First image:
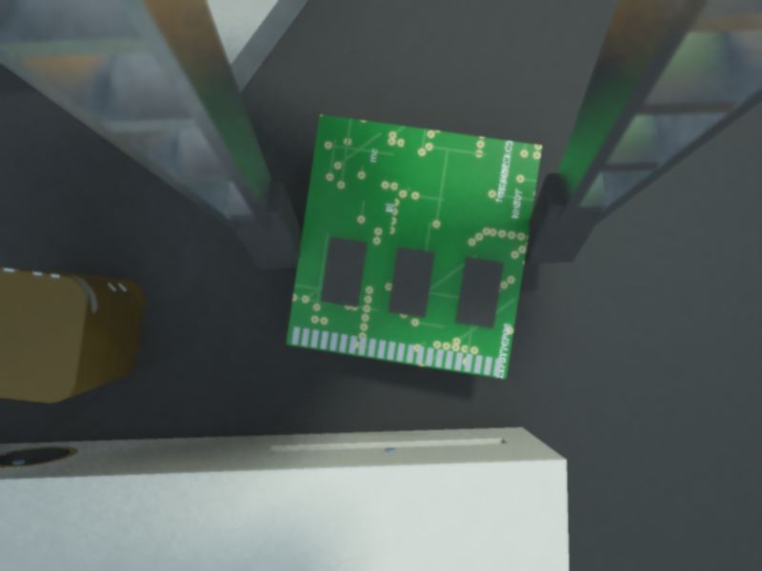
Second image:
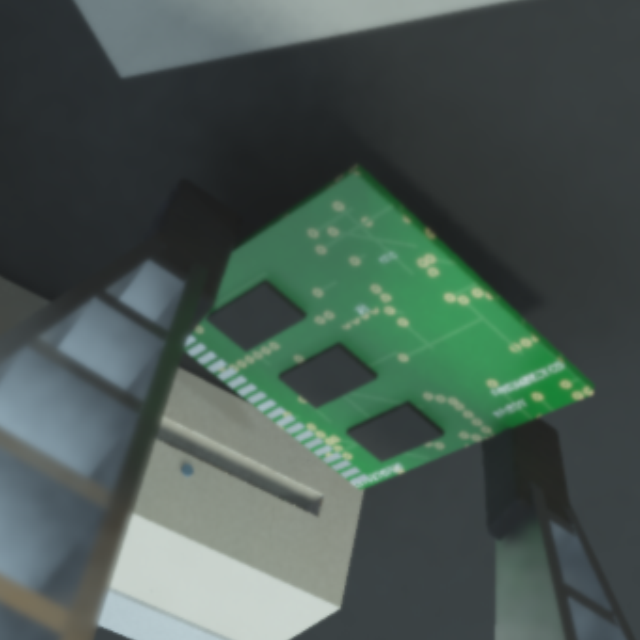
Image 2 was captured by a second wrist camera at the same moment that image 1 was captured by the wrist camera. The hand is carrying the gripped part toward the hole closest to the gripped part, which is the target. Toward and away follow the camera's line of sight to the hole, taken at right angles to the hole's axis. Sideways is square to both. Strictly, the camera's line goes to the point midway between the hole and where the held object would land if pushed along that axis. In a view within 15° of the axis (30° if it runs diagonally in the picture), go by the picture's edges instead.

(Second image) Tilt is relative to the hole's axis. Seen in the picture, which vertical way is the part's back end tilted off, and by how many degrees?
Down, 10°
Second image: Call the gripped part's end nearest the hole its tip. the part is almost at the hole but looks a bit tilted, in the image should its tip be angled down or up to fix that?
its tip should be angled down.
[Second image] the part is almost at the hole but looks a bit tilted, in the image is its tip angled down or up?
its tip is angled up.
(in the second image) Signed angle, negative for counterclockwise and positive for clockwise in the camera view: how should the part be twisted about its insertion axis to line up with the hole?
-6°
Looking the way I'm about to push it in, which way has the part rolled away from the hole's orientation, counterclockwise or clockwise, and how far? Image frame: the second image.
Clockwise, 6°.
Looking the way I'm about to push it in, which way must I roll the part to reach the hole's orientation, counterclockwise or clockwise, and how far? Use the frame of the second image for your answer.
Counterclockwise, 6°.
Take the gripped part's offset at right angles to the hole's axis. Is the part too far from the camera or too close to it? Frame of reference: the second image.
Too far from the camera, by 1 mm.
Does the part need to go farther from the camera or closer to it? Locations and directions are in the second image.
Closer to the camera, by 1 mm.
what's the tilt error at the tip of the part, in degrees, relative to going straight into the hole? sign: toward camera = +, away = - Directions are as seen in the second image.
+2°
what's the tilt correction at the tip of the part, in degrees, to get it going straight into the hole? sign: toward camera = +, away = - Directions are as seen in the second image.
-2°
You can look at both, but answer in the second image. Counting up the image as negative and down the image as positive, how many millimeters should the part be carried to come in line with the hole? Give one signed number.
-1 mm
